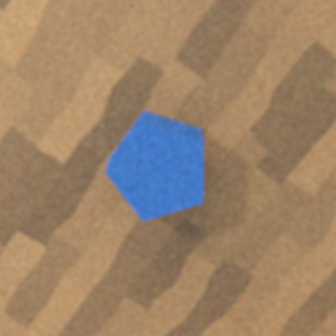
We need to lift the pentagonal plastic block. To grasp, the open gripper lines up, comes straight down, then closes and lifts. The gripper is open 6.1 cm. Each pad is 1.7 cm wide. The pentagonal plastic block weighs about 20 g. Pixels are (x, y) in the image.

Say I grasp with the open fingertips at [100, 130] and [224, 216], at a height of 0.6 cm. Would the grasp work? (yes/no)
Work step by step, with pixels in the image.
Way in: clear.
The fingers overlap it by 1.5 cm from their tips.
Width at the pads: 3.7 cm
Once gripped, the pads press on it head-on.
Weight: about 20 g
Center of mass: [159, 165], 0.3 cm horizontally from the middle of where it's gripped
The pads can hold that.
Answer: yes
